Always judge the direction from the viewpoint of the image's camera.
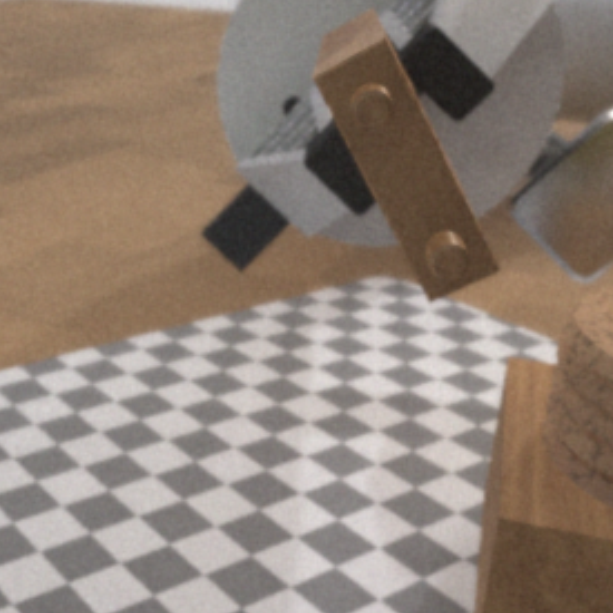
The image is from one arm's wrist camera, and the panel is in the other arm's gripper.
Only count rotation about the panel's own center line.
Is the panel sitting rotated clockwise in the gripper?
yes
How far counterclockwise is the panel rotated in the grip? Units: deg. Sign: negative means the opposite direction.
-18
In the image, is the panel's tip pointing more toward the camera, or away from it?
toward
